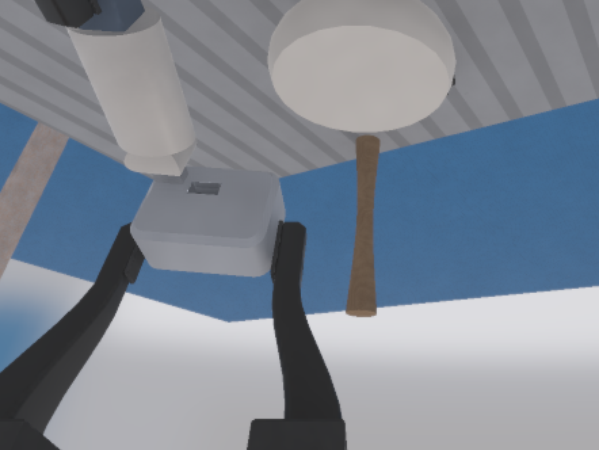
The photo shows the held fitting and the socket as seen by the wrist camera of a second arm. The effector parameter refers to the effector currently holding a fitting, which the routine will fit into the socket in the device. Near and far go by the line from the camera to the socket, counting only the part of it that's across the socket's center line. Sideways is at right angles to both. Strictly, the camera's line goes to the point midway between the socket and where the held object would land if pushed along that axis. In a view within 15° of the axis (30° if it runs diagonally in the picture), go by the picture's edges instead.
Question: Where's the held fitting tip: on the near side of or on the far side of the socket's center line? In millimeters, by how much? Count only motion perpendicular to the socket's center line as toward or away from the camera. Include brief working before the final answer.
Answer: Leading end at [172, 178], socket at [204, 187]
Gap along the axis ≈ 1.0 mm
Pushed straight in, it lands at [173, 180]
Its miss has a component of 19.0 px to the far side
Scale that way ≈ 2.86 px/mm
Offset = 19.0 / 2.86 = 6.6 mm
Answer: far side, 6.6 mm
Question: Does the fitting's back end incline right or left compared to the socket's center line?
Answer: right
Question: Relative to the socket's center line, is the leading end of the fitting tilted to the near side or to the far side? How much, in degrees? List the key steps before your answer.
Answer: Leading end at [172, 178]
50 mm back along its center line: [111, 16]
If it were straight, that would be at [104, 24]
The difference has a component of 5.6 px to the far side
At about 2.57 px/mm, that's 5.6 / 2.57 = 2.2 mm
Its back end leans asin(2.2 / 50) = 3° that way, so its leading end points to the near side
Answer: near side, 3°
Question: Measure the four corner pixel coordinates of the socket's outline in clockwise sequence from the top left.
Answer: [192, 181], [221, 183], [217, 194], [187, 192]
